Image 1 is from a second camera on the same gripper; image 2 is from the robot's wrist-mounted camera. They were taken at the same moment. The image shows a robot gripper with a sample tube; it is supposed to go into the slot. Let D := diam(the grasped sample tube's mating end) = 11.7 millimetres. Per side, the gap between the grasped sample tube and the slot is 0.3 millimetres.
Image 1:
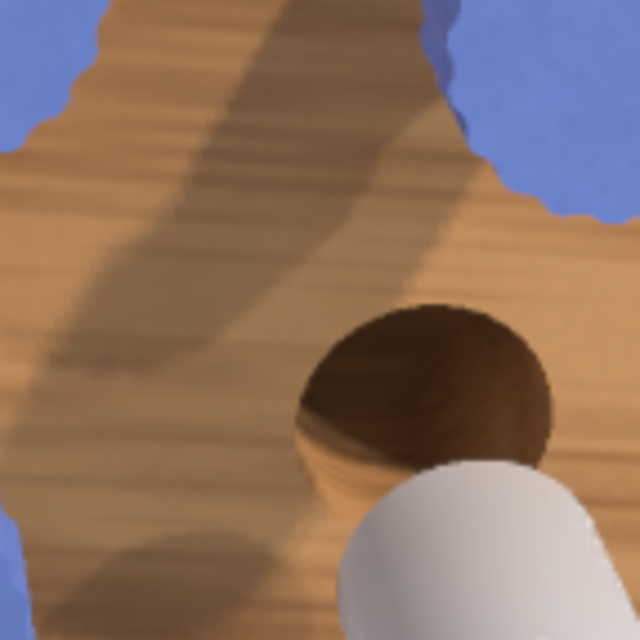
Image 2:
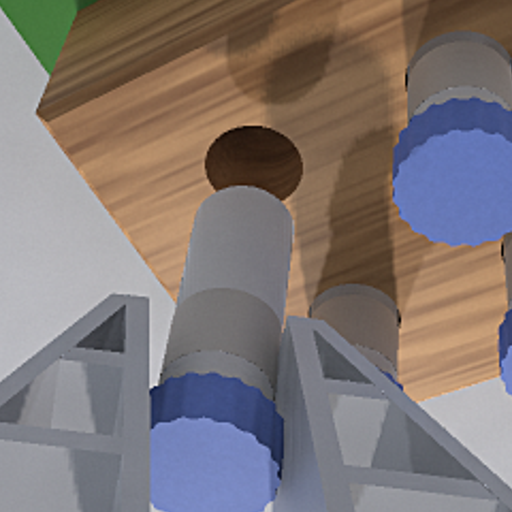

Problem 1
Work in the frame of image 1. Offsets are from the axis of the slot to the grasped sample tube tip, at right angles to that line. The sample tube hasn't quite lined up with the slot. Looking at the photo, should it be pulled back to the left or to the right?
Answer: It should be pulled back to the right.

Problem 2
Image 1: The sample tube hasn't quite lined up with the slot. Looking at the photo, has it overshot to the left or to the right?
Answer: It has overshot to the left.
